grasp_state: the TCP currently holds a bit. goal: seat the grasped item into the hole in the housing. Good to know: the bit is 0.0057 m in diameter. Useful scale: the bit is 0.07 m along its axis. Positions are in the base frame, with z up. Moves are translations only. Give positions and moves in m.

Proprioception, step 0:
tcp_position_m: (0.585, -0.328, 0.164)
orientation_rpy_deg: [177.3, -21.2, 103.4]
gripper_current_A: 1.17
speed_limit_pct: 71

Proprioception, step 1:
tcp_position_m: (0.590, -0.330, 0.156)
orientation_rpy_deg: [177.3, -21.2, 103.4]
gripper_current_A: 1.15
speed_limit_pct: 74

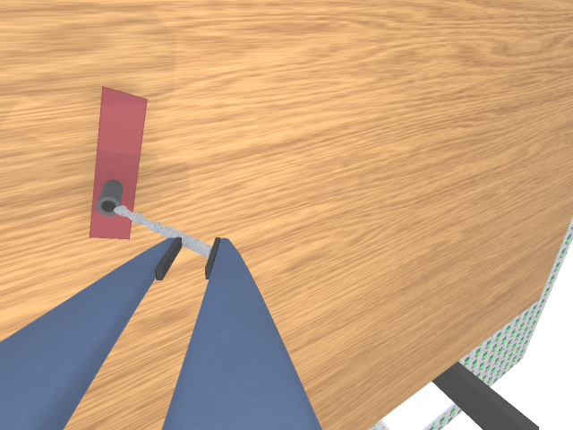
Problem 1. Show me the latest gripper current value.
1.15 A
